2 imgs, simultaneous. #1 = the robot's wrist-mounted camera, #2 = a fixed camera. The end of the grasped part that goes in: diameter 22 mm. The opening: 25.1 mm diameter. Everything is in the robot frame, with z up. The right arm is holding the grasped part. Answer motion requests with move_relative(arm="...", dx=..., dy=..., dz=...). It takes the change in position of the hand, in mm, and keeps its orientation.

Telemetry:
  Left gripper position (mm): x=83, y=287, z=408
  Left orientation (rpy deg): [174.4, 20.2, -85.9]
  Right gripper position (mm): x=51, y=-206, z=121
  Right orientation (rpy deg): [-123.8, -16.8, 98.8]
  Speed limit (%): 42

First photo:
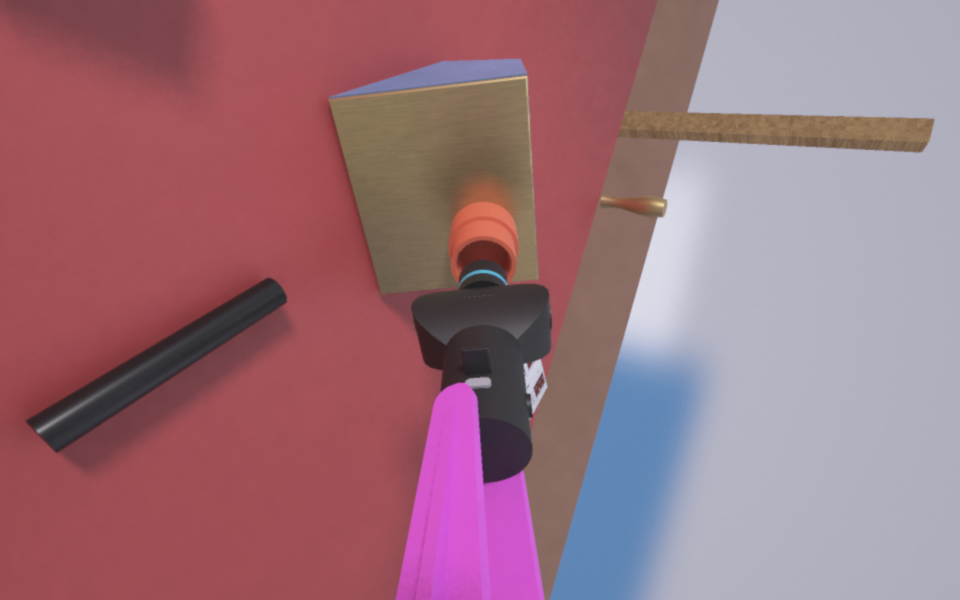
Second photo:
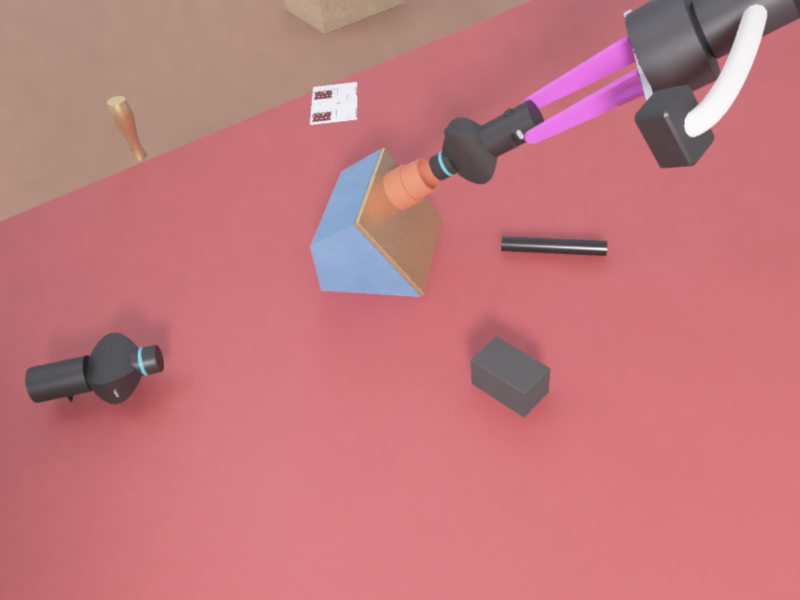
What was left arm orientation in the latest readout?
[174.4, 20.2, -85.9]
